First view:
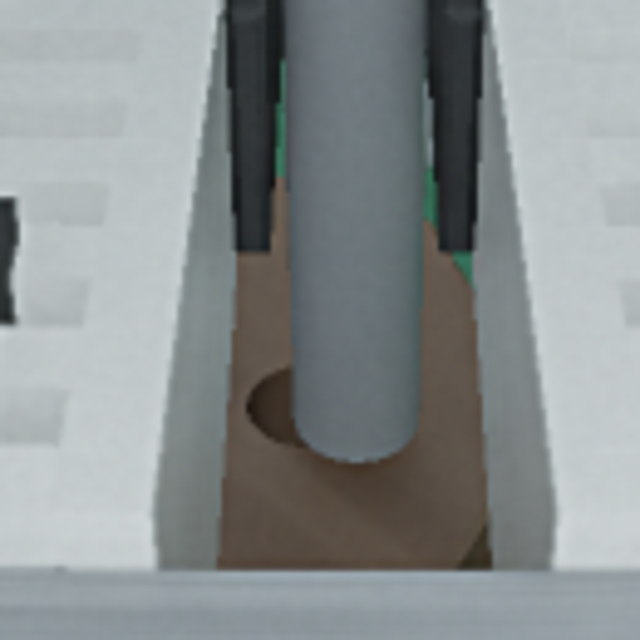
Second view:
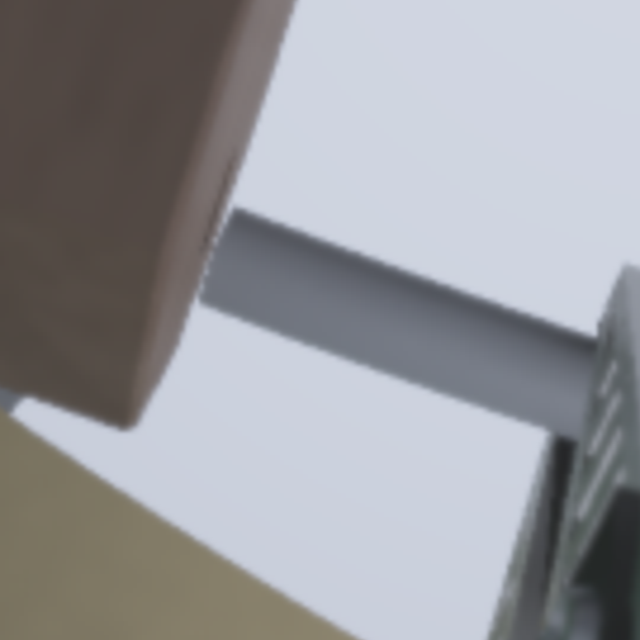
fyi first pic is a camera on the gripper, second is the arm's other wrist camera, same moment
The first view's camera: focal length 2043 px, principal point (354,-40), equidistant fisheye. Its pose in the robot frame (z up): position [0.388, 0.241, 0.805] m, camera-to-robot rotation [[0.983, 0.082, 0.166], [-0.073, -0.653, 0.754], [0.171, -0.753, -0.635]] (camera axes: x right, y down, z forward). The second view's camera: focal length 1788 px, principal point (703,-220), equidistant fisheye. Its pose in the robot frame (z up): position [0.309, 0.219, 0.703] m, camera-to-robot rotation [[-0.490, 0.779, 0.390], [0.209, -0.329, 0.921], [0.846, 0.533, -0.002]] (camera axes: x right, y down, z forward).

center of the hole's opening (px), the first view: (310,405)
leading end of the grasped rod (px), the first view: (356,416)
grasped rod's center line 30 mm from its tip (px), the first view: (355,79)
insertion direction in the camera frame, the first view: [0.00, 0.88, 0.48]
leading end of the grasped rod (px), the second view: (217,255)
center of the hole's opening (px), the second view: (218,201)
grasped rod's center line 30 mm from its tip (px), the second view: (554,377)
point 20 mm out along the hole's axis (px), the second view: (444,276)
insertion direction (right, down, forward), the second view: [-0.94, -0.33, -0.13]
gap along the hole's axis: 1.3 mm
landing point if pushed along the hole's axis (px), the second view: (203,250)
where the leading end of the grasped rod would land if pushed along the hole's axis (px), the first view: (356,429)

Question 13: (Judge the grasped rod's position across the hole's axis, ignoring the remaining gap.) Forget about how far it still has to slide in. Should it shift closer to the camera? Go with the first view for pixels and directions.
No

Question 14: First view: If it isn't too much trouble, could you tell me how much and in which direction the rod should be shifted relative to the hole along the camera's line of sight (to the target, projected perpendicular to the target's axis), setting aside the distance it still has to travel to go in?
2.7 mm away from the camera

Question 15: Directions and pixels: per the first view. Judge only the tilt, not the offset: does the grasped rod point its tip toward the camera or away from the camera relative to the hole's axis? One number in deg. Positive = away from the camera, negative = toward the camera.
4
